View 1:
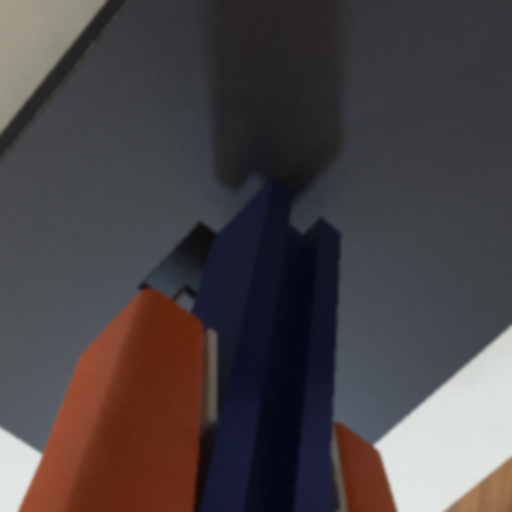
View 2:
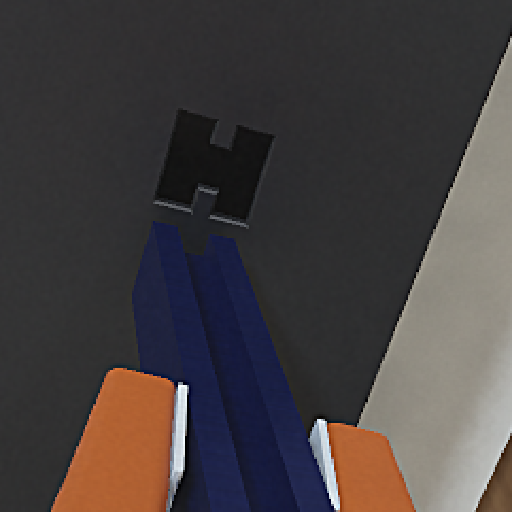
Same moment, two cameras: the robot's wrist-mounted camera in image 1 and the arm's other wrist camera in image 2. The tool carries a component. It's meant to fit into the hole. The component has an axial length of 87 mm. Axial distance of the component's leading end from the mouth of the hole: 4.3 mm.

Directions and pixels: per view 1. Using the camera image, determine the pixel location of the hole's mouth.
[207, 282]
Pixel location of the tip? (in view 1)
[277, 232]
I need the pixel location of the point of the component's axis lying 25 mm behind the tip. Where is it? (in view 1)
[264, 307]
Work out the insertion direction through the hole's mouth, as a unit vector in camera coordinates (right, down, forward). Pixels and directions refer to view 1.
[0.04, -0.45, 0.89]
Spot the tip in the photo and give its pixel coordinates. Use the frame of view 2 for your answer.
[181, 265]
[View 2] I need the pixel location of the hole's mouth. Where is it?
[214, 169]
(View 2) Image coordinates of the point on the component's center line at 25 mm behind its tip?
[200, 341]
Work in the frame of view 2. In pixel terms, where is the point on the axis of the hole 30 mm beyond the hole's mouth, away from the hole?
[214, 239]
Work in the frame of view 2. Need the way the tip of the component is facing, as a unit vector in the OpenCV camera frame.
[-0.12, -0.42, 0.90]
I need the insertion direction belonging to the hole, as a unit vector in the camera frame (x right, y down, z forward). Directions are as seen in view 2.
[0.01, -0.39, 0.92]
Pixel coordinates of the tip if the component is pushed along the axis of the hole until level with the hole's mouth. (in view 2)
[182, 254]
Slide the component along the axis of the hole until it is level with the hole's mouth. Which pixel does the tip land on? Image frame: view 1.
[276, 219]
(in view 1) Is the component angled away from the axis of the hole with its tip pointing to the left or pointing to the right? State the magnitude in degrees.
6 degrees right
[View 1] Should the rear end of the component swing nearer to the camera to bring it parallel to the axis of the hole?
no
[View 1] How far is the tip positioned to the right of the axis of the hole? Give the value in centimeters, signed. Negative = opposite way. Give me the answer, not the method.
1.1
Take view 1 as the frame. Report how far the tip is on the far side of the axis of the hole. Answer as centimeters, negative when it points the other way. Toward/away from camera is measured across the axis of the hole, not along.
-1.1
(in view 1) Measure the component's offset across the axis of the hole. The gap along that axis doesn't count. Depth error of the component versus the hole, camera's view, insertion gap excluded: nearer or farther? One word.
nearer
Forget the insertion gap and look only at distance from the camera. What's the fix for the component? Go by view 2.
Move it toward the camera.
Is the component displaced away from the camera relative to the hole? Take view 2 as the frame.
Yes
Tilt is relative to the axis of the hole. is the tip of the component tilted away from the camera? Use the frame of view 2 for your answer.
no
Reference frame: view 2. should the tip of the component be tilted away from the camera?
yes
